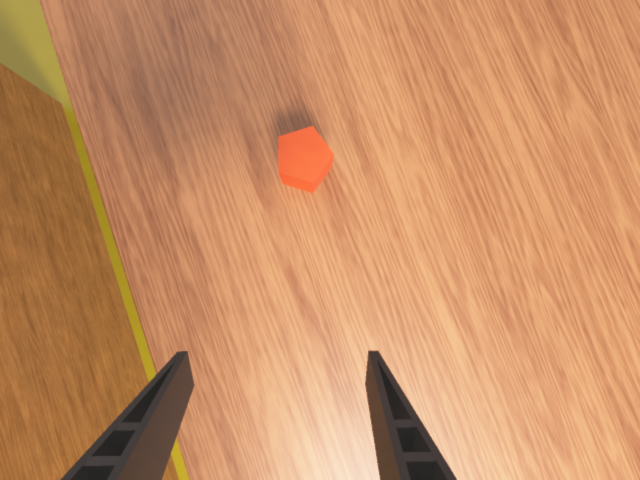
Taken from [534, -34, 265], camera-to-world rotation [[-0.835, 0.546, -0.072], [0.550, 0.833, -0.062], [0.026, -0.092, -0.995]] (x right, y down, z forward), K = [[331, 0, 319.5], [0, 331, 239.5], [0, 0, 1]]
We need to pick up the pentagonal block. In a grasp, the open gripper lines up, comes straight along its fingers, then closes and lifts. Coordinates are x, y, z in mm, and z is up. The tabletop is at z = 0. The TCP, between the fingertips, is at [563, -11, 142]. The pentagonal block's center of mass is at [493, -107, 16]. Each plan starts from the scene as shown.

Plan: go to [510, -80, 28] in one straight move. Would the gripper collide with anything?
No.

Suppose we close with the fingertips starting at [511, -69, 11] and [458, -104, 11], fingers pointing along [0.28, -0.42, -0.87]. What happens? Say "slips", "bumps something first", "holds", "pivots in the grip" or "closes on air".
slips

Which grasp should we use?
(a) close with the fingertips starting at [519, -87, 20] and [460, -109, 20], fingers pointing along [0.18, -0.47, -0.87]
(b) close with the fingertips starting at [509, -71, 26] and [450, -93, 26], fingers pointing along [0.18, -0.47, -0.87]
(a)

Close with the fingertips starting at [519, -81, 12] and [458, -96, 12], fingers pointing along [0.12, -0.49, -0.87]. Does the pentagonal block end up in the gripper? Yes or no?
Yes

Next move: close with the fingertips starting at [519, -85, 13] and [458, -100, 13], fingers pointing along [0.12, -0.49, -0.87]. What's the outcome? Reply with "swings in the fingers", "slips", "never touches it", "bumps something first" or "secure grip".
secure grip

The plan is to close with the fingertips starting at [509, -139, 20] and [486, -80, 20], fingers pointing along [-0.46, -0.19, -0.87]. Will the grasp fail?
No

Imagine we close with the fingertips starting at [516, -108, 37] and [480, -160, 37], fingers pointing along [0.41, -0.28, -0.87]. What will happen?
The fingers miss it, and close on air.

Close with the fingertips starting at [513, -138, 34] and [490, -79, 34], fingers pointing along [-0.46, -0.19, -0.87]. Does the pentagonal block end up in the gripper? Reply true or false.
false
